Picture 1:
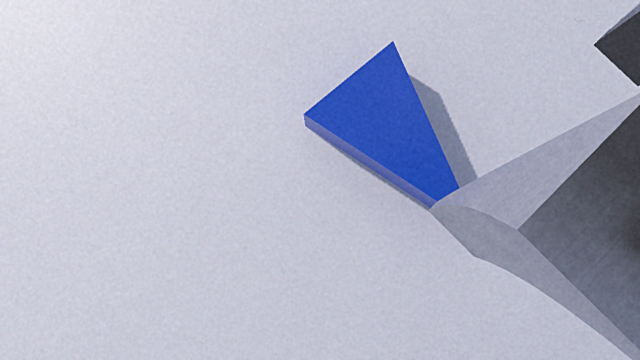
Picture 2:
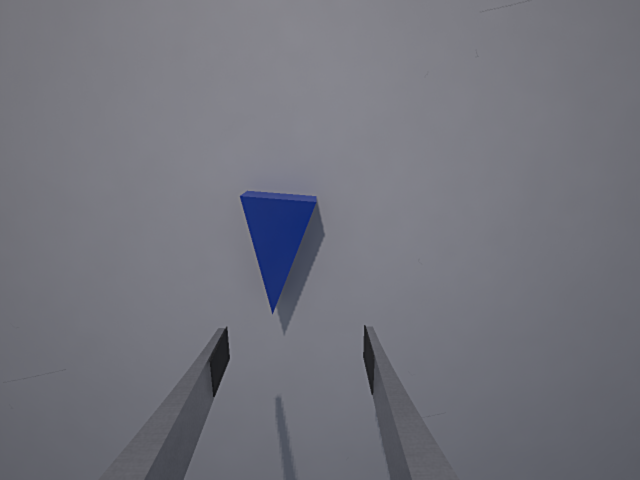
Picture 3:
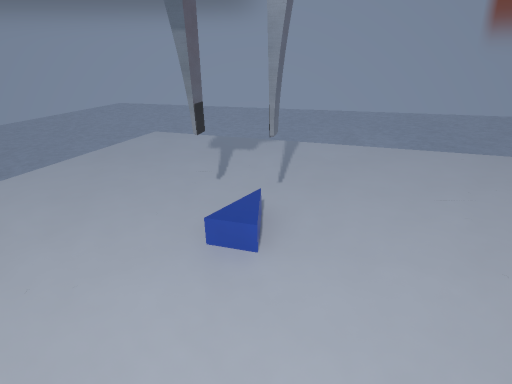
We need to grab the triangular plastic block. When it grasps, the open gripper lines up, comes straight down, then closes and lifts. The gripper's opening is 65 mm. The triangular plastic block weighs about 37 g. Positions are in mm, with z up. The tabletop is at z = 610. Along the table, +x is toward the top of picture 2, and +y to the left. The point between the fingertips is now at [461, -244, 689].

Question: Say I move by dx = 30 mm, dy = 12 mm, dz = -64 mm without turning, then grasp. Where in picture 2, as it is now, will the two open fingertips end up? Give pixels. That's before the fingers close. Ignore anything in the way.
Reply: [231, 245] and [333, 244]

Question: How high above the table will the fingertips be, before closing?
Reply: 15 mm

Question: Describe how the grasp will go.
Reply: It's held firmly, and lifts cleanly.

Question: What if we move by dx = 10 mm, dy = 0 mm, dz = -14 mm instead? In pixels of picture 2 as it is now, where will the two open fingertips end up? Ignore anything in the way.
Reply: [234, 311] and [360, 309]

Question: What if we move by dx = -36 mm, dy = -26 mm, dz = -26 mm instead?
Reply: [289, 372] and [400, 371]

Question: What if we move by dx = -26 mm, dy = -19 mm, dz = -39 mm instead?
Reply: [278, 346] and [384, 344]
